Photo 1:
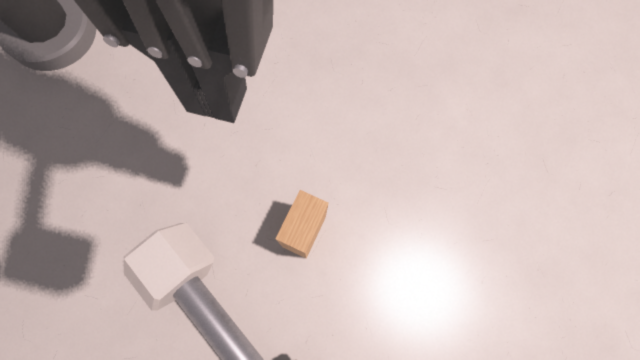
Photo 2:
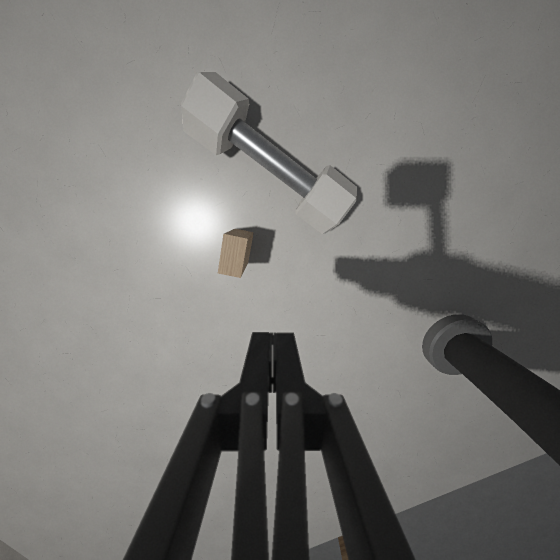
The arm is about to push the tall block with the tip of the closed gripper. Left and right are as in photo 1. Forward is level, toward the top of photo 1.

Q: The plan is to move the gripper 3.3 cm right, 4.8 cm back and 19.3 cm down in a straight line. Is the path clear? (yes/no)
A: no
